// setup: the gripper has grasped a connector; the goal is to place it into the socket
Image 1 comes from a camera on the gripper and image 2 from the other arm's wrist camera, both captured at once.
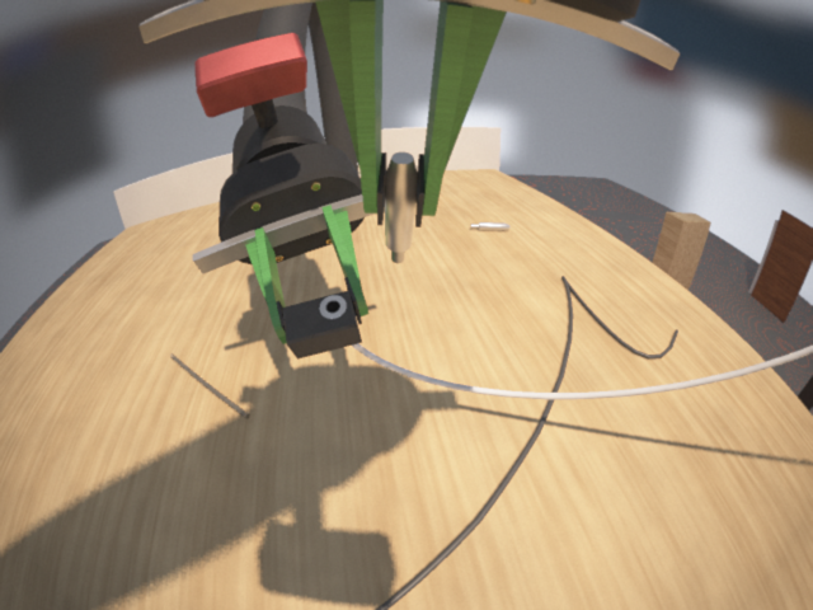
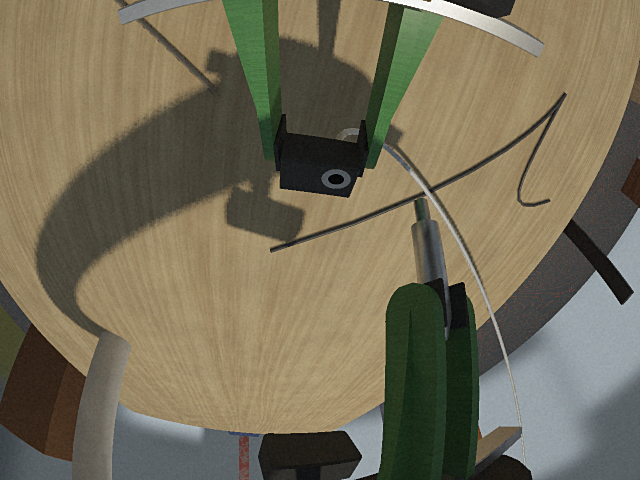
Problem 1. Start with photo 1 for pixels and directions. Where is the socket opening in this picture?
[333, 306]
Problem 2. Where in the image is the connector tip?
[397, 259]
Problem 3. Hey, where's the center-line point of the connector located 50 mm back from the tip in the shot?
[402, 159]
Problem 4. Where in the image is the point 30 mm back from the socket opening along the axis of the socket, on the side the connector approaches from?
[316, 260]
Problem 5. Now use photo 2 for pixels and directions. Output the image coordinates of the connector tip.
[420, 200]
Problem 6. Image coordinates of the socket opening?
[336, 179]
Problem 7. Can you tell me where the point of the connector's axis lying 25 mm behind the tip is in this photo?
[430, 264]
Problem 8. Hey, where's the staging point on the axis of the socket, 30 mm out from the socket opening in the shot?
[334, 248]
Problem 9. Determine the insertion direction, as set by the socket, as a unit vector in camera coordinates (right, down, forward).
[0.05, -0.88, 0.47]
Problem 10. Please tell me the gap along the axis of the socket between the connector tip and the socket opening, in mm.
10.2 mm
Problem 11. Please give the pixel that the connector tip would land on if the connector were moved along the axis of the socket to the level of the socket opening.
[415, 179]
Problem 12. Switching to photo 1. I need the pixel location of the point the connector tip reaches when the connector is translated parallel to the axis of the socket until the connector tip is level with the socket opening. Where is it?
[398, 274]
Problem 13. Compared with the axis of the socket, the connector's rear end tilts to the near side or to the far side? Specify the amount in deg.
near side, 3°
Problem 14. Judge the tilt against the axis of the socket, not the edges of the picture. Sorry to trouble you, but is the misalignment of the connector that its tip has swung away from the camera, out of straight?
Yes
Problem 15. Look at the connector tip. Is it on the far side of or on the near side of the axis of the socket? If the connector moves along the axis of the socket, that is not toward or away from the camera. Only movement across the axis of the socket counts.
far side
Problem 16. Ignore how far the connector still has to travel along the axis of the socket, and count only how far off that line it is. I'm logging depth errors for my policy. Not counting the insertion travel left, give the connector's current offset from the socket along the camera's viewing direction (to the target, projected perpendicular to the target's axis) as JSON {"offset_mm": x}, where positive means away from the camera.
{"offset_mm": 10.3}
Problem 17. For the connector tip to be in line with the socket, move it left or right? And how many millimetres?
left, 30.0 mm
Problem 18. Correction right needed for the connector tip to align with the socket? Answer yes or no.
no
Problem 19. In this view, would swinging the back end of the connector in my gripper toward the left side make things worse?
No
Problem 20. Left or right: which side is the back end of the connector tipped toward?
Right
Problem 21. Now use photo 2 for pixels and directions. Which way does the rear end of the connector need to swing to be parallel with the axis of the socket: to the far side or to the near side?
near side
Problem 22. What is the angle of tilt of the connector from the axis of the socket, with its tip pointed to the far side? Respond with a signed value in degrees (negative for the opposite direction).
-4
